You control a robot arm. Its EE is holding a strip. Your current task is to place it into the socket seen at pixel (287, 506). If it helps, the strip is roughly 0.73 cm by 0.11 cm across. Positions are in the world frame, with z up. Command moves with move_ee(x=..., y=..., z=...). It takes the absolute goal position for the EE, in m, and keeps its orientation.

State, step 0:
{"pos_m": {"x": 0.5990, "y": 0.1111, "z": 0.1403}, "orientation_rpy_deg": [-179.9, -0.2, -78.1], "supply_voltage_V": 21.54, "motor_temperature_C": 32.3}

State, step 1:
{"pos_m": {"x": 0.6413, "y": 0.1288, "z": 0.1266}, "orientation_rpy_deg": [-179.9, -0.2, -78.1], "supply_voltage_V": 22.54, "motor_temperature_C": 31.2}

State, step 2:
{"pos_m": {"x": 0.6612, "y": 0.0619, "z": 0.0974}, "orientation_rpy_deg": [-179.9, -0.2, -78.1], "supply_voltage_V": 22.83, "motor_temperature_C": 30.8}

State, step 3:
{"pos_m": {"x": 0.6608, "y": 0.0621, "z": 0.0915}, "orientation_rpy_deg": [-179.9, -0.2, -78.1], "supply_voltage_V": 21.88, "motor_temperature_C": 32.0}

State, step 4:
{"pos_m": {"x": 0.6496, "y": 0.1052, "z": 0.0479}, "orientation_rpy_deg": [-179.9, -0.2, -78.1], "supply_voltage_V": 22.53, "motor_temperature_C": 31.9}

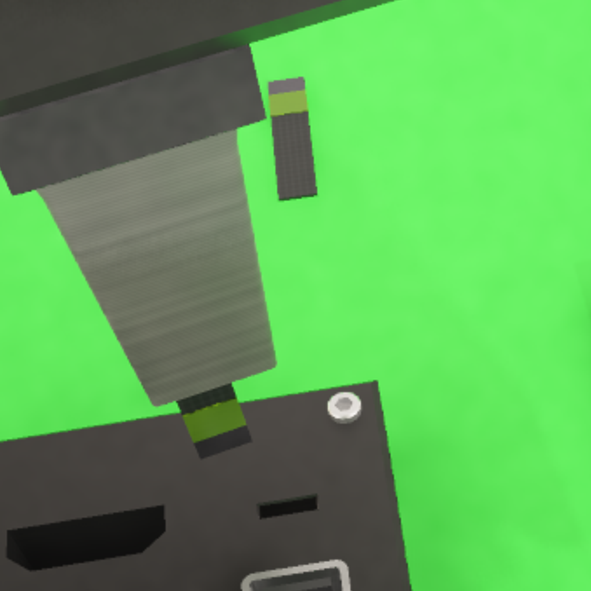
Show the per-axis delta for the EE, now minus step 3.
{"x": -0.0112, "y": 0.0431, "z": -0.0436}
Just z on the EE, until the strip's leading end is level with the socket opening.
move_ee(x=0.6496, y=0.1052, z=0.0337)
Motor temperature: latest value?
31.9 C
